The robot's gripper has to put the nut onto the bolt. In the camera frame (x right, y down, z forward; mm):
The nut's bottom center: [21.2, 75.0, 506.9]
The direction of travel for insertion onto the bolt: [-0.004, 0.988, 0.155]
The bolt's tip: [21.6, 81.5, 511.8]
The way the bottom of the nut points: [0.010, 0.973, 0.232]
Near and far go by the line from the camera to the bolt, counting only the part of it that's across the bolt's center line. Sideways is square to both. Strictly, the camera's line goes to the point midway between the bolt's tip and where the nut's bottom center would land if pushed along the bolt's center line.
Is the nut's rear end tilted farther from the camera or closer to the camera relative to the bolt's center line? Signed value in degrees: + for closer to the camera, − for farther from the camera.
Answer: 5
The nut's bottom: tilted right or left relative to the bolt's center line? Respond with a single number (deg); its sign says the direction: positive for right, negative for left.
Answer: 1
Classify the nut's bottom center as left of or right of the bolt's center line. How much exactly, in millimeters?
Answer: 0 mm
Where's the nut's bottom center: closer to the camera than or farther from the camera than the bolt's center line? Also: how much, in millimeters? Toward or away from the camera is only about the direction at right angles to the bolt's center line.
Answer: 4 mm closer
